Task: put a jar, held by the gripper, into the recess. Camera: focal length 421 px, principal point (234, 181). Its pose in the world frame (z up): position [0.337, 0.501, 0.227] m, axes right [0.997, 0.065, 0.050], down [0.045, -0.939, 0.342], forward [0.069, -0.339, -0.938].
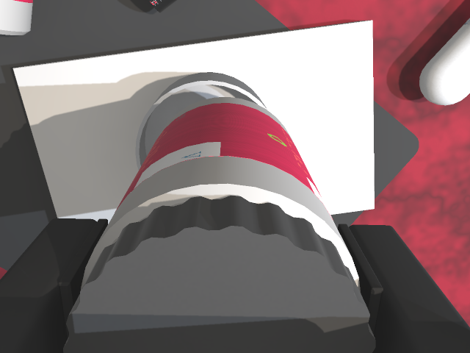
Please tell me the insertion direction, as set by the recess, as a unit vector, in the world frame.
[0.00, 0.00, -1.00]
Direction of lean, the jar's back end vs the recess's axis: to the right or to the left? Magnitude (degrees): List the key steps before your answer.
Leading end at (224, 168)
50 mm back along its center line: (223, 223)
If it were straight, that would be at (229, 219)
The difference has a component of 6.3 px to the left
At about 3.29 px/mm, that's 6.3 / 3.29 = 1.9 mm
Its back end leans asin(1.9 / 50) = 2° that way, so its leading end points to the right
=> 2° left
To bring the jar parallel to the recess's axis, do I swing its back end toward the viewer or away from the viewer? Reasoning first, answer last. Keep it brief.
If it were straight, the jar would be seen about 18° from end-on
It's seen about 20° from end-on
Its back end leans 20 - 18 = 2° away from the viewer, so its leading end points toward the viewer
=> Toward
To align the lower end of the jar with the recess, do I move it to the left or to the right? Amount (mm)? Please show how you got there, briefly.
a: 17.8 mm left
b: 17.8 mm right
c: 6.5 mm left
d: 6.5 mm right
Leading end at (224, 168), recess at (209, 155)
Gap along the axis ≈ 11.8 mm
Pushed straight in, it lands at (224, 159)
Its miss has a component of 14.8 px to the right
Scale that way ≈ 2.27 px/mm
Offset = 14.8 / 2.27 = 6.5 mm
=> c
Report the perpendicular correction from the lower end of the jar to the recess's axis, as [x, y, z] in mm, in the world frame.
[-6.7, 1.8, 0.0]
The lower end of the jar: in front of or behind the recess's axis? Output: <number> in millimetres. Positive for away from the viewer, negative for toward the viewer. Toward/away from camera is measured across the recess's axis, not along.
2.4
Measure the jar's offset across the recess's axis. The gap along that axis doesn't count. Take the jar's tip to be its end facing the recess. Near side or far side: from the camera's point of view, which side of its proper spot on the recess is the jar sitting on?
Far side
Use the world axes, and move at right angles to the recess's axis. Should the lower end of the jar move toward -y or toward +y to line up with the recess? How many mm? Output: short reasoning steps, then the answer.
Move to the right ≈ -6.5 mm, along [1.00, 0.09, 0.00]
Move away from the viewer ≈ -2.4 mm, along [0.09, -1.00, 0.00]
y: -6.5 × 0.09 + -2.4 × -1.0 = 1.8 mm
=> 1.8 mm +y
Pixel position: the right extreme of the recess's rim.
(277, 152)
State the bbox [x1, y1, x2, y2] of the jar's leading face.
[157, 101, 291, 227]
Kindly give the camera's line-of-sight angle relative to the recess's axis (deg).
16
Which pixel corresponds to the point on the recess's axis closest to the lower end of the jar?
(209, 163)
